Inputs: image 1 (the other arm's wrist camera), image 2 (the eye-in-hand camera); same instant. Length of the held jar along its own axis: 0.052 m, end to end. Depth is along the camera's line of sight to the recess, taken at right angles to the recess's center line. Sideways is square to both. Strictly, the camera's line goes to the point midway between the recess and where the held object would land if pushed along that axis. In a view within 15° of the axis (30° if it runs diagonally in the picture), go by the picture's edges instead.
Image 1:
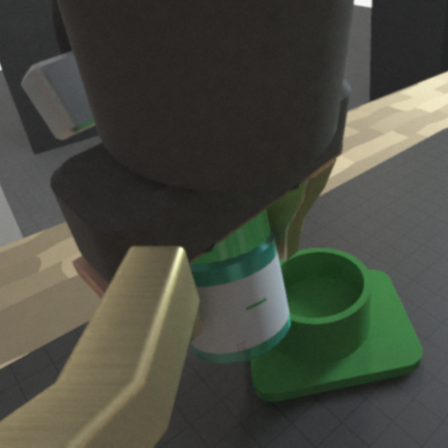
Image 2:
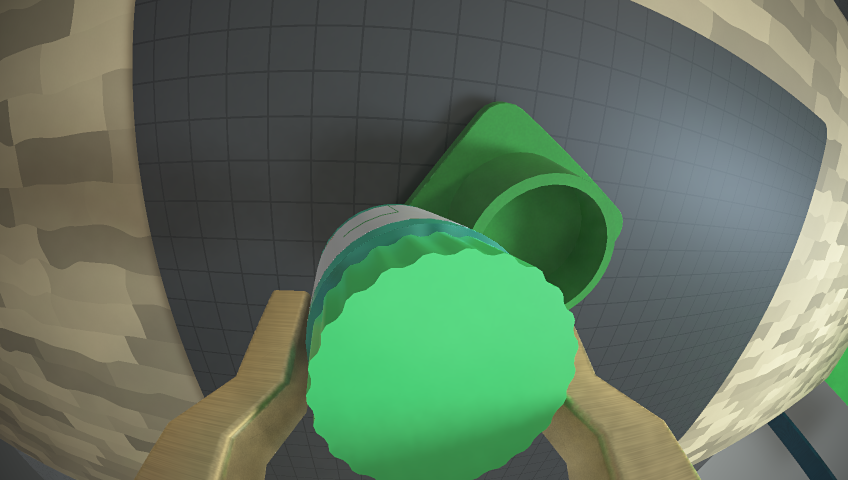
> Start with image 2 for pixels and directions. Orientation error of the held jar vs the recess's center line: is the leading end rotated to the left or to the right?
left

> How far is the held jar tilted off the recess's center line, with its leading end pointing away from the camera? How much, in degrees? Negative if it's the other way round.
11

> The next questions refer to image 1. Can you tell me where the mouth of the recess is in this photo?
[317, 282]

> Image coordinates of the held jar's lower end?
[243, 335]

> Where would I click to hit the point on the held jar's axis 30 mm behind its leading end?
[227, 265]

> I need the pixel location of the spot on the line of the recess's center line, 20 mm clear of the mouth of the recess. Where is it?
[315, 247]

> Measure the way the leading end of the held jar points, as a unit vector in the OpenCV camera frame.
[0.15, 0.95, 0.26]

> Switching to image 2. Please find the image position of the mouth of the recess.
[545, 255]

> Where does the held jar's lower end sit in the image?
[392, 278]

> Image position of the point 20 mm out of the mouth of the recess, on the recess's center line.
[577, 293]

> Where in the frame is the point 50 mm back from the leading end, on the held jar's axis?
[451, 384]

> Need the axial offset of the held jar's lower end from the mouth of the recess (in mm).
5.0 mm

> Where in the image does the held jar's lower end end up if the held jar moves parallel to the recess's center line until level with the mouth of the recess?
[391, 268]

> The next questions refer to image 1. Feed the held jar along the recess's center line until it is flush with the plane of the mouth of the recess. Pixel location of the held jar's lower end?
[244, 343]
